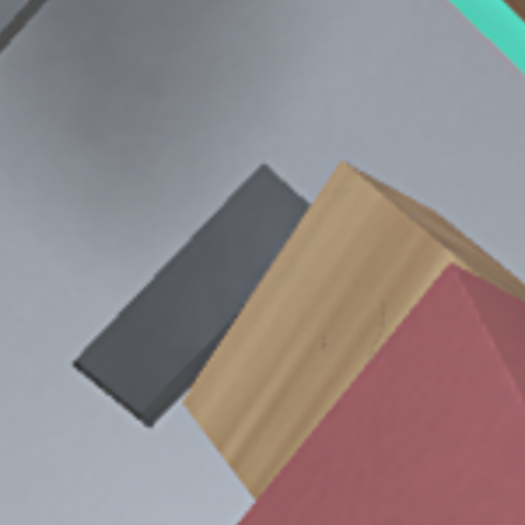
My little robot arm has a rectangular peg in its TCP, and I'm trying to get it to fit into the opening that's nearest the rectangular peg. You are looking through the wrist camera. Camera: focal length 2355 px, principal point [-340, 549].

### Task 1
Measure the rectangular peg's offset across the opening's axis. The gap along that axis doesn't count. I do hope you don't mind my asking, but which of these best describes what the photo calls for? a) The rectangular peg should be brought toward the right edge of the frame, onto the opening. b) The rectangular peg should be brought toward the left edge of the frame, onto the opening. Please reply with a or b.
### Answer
b
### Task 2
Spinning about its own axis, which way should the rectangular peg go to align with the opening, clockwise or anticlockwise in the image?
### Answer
It should go clockwise.
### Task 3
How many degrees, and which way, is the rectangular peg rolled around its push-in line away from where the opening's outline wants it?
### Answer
12° counterclockwise.
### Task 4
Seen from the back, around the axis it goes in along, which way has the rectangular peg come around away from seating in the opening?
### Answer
Counterclockwise
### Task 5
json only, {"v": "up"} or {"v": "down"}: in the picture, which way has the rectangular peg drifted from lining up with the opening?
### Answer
{"v": "up"}
